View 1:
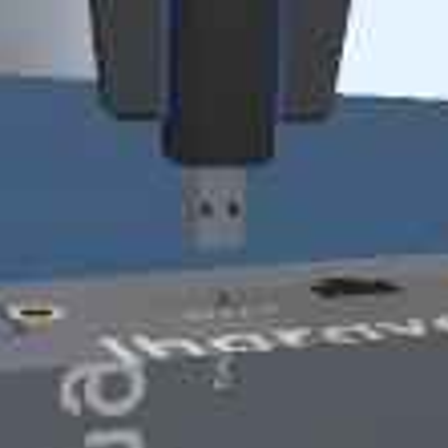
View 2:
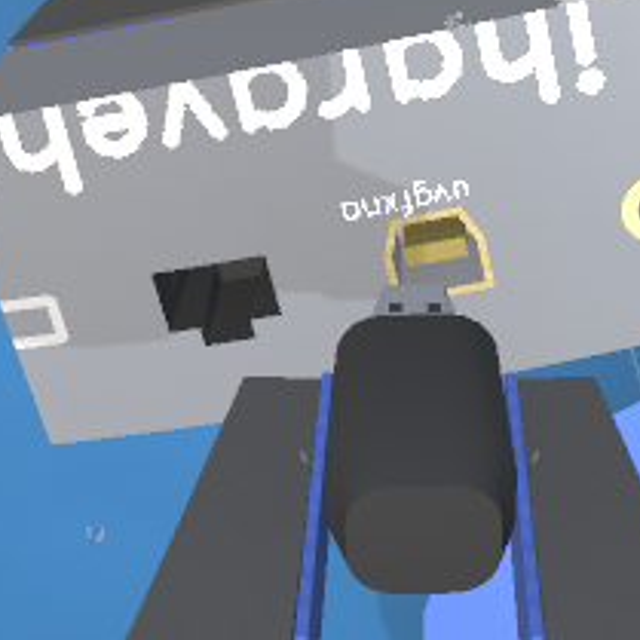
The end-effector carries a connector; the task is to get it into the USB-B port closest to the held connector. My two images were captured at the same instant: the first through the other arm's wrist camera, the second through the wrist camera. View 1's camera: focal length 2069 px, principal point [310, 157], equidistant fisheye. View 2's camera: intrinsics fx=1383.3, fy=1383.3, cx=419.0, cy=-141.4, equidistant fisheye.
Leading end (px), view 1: [213, 243]
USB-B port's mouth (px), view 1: [200, 300]
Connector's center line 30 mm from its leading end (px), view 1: [221, 22]
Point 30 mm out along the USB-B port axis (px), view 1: [207, 77]
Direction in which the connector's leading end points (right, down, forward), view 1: [-0.05, 0.97, 0.25]
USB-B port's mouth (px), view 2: [435, 255]
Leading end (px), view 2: [414, 316]
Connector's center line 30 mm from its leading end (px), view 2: [421, 479]
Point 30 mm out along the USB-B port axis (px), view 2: [444, 415]
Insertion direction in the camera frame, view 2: [-0.01, -0.17, 0.99]
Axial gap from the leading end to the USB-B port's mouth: 7.1 mm
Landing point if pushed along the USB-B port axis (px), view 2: [413, 283]
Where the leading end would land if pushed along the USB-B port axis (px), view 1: [211, 294]

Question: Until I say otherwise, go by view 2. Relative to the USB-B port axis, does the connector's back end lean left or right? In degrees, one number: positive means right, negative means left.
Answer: 0.6

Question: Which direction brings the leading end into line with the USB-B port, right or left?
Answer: Right

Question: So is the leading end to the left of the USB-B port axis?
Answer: Yes

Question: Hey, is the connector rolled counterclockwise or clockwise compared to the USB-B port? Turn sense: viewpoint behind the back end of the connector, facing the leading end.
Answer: Clockwise

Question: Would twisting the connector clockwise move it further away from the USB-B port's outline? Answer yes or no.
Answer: Yes

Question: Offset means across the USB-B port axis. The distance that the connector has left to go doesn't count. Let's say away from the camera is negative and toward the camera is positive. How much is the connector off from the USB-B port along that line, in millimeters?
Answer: -3.2 mm

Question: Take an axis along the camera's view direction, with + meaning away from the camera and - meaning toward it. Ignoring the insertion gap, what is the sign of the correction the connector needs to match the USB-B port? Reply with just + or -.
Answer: -

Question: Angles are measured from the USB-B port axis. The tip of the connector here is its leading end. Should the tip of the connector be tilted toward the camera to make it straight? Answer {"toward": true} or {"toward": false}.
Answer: {"toward": true}

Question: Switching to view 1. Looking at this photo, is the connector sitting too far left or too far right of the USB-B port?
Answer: It's sitting too far right.

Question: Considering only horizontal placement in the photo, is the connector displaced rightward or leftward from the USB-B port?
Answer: It's displaced rightward.
